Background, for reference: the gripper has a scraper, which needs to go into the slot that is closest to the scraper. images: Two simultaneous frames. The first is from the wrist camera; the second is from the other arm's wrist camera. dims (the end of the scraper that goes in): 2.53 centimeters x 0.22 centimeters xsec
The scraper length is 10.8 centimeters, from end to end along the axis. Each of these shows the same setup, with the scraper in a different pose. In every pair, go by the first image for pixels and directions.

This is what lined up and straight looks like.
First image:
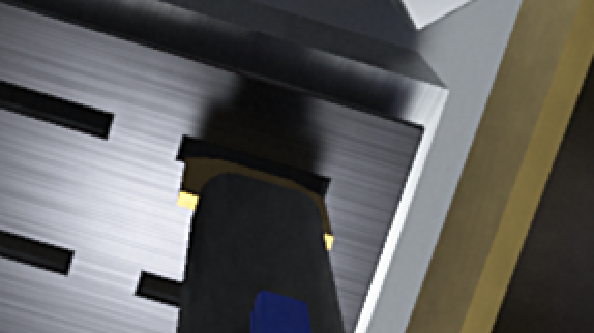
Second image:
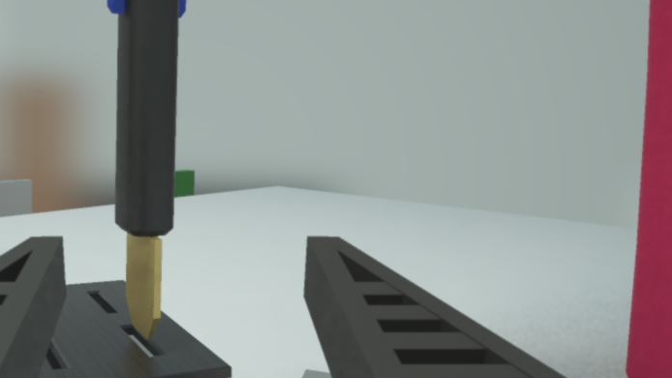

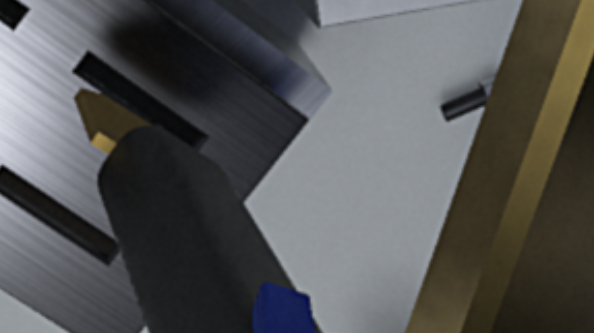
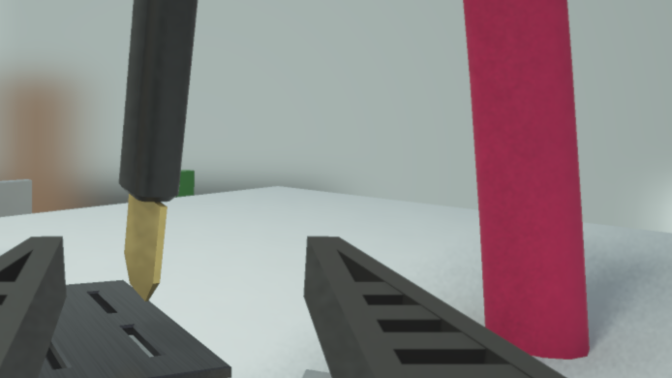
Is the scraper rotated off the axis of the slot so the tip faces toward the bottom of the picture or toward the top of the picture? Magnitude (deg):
4° up
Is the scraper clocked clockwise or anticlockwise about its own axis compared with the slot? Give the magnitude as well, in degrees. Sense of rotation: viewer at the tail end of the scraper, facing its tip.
1° anticlockwise
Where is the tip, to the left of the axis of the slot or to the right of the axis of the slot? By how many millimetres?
2 mm left
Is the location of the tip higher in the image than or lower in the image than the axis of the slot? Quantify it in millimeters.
2 mm higher
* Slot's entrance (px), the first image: (141, 104)
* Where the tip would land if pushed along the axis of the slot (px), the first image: (128, 96)
